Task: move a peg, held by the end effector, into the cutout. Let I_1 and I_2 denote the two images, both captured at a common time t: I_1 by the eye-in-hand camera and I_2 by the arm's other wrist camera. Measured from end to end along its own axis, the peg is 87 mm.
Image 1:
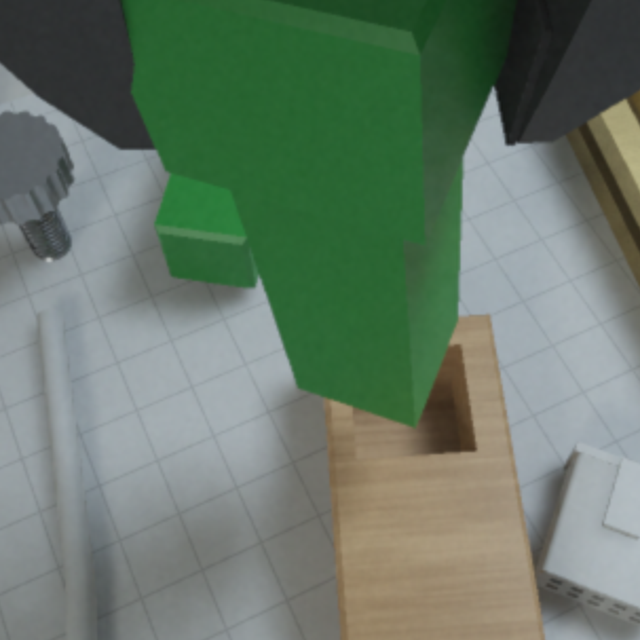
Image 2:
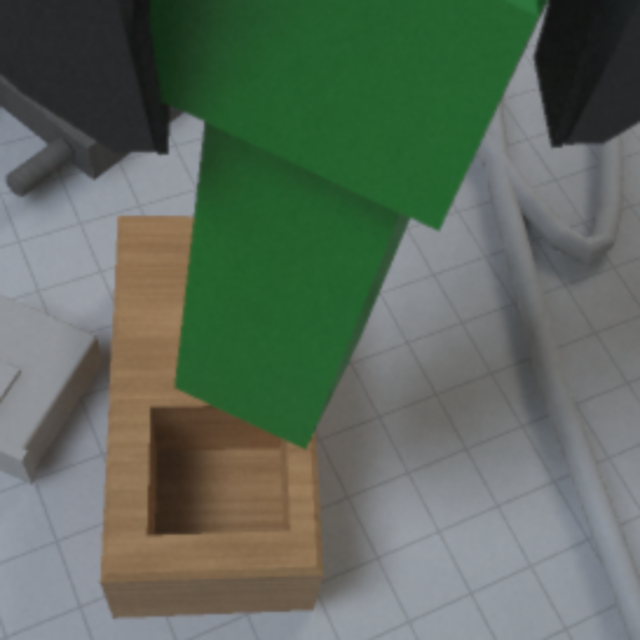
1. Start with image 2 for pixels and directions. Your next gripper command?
Swing the peg's top 5.4 deg left, pivoting on its tip. Roll it 26.5 deg counterclockwise, as seen from its top. Shift the peg 7.3 mm left and 4.5 mm closer to the camera. Then guide it straight in.
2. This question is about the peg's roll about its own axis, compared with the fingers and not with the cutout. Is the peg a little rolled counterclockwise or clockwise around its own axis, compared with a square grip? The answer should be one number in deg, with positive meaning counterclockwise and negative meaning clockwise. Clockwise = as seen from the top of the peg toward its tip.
-26.5
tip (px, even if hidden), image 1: (379, 357)
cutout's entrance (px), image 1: (410, 400)
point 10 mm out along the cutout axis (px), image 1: (414, 378)
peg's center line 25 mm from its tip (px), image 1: (368, 279)
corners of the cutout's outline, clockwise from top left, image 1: (347, 351), (461, 344), (477, 451), (356, 459)
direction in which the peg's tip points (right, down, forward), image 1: [0.09, 0.46, 0.89]
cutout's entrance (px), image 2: (218, 467)
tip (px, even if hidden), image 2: (269, 366)
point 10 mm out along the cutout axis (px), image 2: (218, 443)
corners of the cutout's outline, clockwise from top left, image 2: (150, 406), (285, 405), (290, 531), (146, 535)
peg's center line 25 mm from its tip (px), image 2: (295, 272)
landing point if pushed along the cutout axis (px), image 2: (263, 444)
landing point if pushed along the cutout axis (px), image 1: (374, 422)
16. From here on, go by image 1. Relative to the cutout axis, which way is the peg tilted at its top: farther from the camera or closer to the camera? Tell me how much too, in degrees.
1.1 deg closer
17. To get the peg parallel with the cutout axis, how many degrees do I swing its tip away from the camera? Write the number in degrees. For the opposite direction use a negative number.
-1.1
